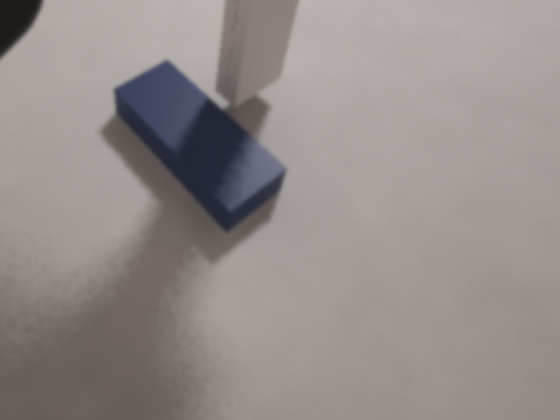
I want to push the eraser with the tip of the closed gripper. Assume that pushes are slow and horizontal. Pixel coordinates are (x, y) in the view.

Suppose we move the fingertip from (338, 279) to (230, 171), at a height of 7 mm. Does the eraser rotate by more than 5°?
No.
